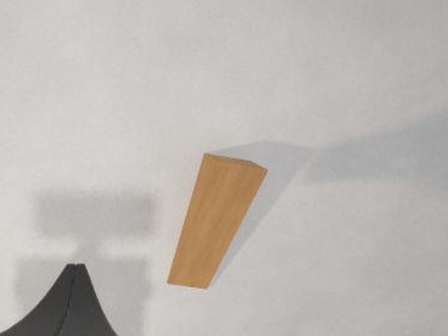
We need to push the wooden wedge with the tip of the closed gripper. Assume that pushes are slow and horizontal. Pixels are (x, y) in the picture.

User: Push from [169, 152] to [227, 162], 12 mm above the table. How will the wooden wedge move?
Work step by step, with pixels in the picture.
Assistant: In the picture, it goes mostly right.
The center of mass is at [214, 214].
The push's line passes above the center of mass.
Pushing right, above the center of mass, turns it clockwise.
Answer: It slides, and turns clockwise by about 15° (seen from above).
